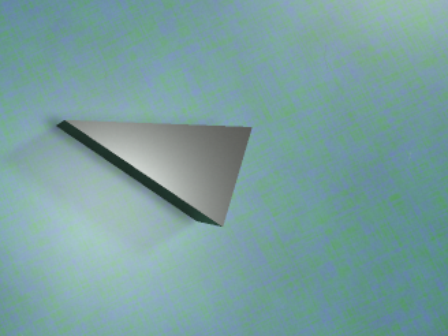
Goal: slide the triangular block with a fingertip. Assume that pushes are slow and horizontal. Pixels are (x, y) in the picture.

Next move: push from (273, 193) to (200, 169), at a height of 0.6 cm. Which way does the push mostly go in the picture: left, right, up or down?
left

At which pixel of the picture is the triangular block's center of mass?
(168, 158)

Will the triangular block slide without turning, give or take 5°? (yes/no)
yes
